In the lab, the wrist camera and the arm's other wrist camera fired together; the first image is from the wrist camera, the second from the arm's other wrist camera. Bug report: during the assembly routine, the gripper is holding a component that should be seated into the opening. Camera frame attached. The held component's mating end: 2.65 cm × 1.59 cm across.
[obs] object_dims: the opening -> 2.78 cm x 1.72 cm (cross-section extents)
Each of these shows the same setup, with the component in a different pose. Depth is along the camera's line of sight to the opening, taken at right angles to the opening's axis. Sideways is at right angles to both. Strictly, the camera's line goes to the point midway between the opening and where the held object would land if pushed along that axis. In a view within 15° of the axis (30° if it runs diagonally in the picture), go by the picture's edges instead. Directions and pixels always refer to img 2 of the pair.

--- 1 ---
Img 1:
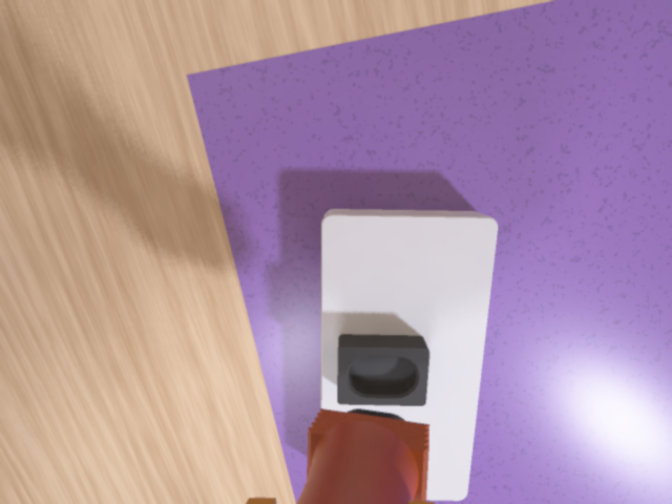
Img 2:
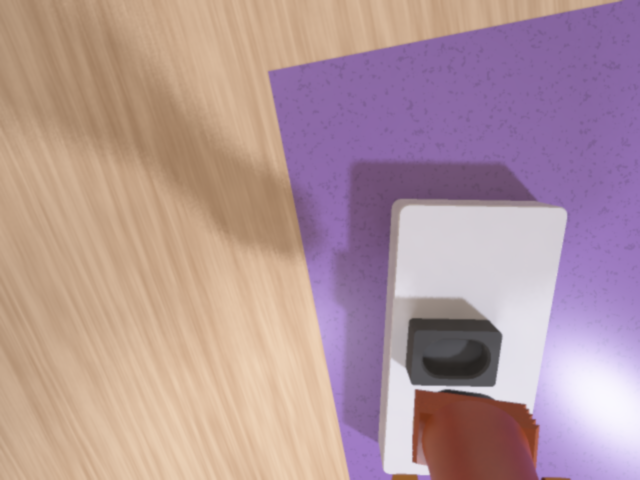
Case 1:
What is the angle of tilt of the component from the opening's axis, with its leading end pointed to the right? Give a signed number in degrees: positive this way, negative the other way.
6
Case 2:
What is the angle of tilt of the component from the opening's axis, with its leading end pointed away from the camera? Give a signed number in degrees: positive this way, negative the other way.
15
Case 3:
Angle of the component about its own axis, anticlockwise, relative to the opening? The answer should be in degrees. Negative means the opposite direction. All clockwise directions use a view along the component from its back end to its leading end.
0
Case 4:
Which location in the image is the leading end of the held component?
[464, 411]
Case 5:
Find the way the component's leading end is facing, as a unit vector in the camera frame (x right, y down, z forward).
[0.23, -0.07, 0.97]

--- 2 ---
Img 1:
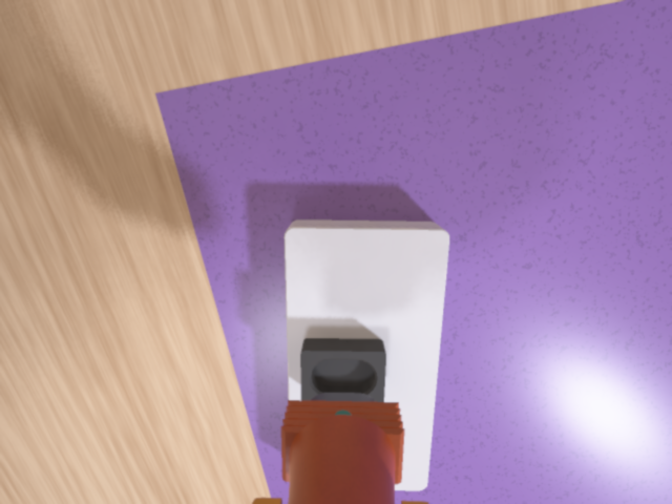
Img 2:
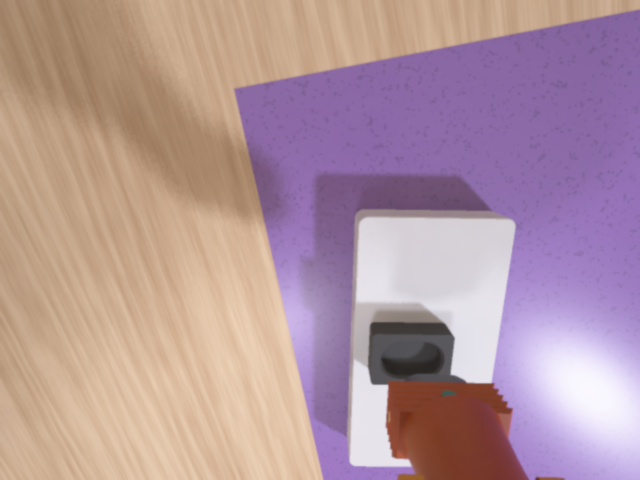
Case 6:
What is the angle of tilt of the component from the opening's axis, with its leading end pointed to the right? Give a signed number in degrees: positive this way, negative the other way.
0
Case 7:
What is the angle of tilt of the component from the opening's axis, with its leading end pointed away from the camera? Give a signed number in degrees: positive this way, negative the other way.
2
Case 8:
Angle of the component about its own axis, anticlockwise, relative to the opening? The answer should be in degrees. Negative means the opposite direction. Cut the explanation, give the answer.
0
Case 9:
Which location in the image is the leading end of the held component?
[433, 392]
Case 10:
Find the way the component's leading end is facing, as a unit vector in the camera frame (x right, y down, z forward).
[0.01, -0.23, 0.97]

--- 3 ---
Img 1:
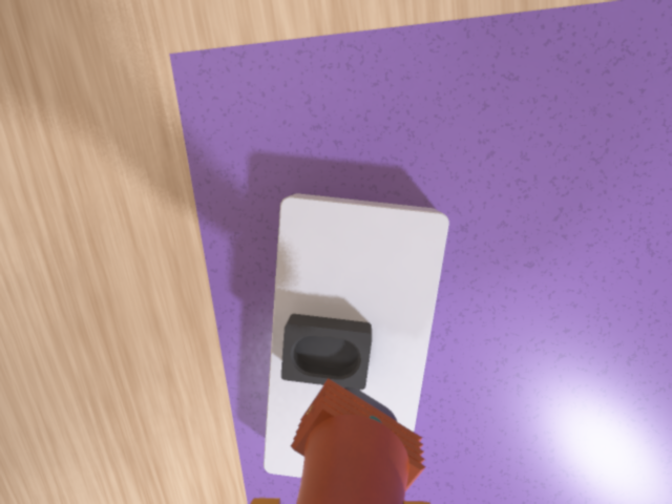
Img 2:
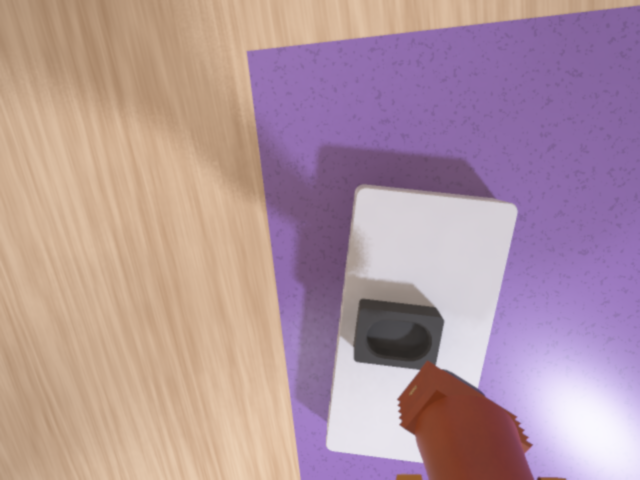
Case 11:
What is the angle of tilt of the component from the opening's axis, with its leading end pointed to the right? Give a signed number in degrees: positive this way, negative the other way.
4
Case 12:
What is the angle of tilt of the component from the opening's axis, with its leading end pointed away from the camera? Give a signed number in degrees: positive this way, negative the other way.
2
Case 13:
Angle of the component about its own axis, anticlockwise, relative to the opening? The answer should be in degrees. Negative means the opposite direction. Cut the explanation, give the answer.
-25
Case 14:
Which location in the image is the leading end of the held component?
[451, 394]
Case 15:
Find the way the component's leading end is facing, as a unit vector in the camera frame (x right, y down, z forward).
[0.13, -0.21, 0.97]

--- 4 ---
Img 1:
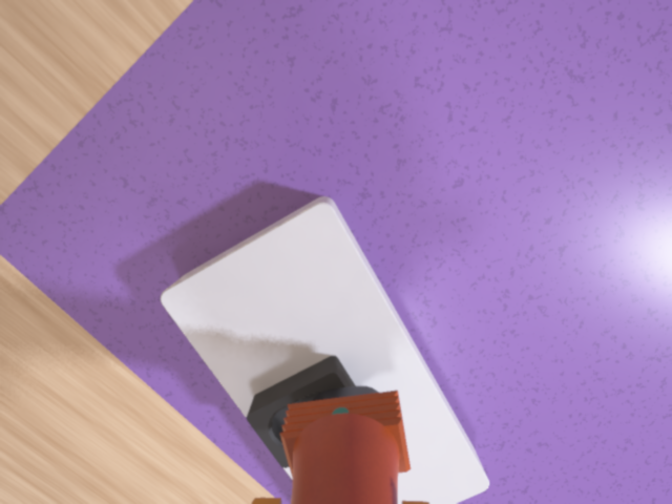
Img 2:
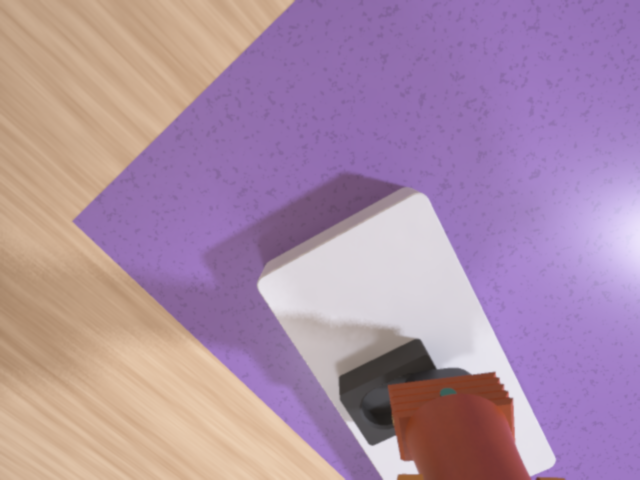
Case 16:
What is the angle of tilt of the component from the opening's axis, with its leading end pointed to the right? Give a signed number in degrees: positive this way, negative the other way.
3
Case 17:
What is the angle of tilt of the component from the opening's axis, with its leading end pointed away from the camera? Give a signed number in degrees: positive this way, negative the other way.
-1
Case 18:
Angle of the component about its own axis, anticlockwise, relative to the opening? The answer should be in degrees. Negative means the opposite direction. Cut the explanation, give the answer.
-19
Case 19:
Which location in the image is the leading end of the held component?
[438, 387]
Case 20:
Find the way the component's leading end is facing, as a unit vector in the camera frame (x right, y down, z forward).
[0.04, -0.29, 0.96]
